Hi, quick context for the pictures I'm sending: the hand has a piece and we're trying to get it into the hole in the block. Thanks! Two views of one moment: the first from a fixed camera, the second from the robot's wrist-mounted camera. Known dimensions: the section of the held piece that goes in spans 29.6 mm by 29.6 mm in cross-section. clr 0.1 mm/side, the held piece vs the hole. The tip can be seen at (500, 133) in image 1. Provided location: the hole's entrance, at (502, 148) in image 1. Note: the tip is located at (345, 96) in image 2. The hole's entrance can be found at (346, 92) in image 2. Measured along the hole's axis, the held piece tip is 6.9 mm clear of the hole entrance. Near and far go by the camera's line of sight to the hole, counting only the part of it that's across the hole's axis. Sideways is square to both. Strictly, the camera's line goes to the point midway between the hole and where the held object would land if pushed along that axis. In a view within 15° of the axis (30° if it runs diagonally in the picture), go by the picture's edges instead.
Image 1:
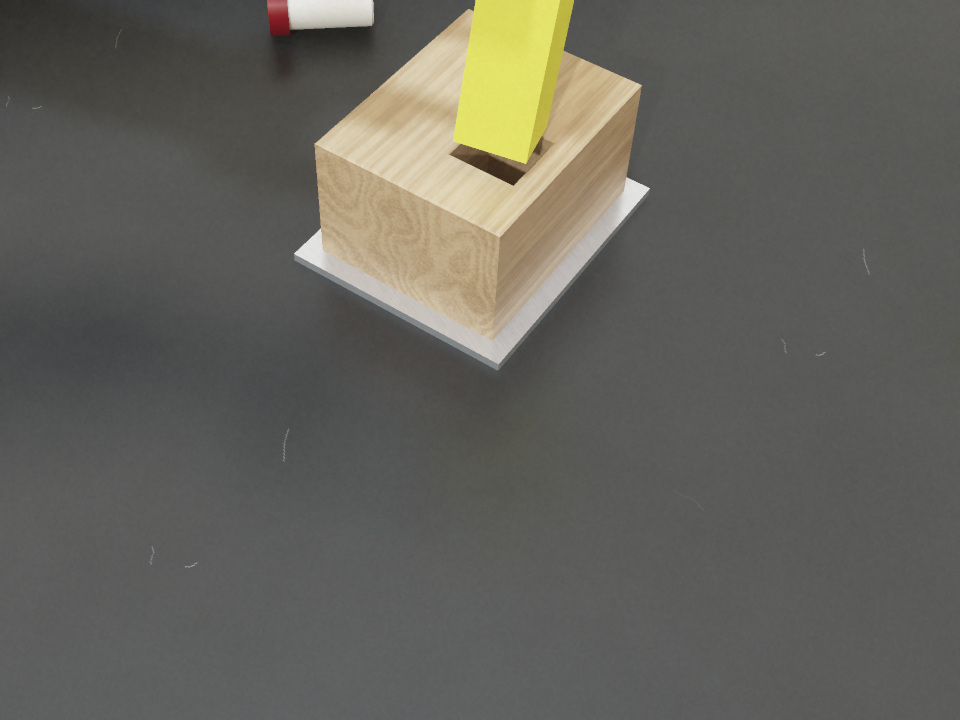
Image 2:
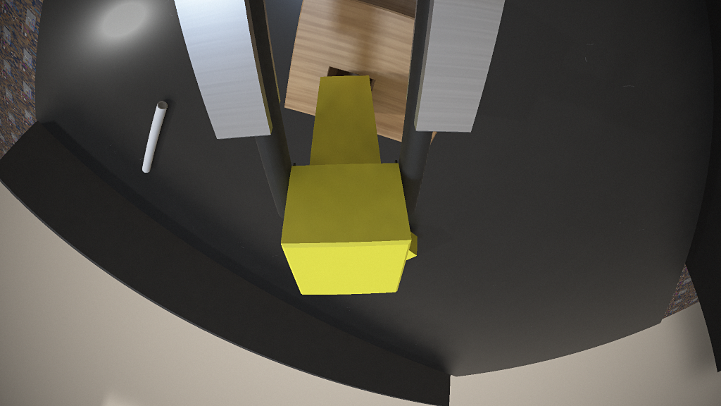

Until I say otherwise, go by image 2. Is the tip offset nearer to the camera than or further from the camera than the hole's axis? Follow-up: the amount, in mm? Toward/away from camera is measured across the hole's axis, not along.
nearer, 1.0 mm
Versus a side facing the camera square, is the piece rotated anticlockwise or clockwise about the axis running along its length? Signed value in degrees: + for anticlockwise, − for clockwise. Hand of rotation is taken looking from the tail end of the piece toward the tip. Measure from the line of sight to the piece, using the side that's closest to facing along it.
+1
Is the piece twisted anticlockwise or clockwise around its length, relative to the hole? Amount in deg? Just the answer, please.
anticlockwise, 15°
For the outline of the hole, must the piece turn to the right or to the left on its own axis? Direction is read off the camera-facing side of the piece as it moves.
right
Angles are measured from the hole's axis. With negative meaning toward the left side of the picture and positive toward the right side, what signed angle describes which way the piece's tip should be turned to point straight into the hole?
+11°
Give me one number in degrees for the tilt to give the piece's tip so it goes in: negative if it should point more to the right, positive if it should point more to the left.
-11°
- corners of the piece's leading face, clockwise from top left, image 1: (476, 105), (546, 126), (525, 163), (452, 141)
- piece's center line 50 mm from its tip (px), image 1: (522, 18)
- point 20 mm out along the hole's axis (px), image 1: (504, 108)
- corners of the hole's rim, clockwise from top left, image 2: (329, 66), (375, 80), (362, 117), (320, 105)
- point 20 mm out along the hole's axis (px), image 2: (341, 107)
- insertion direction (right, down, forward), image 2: [0.13, -0.73, 0.67]
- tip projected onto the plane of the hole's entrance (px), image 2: (347, 91)
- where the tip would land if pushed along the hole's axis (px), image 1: (499, 147)
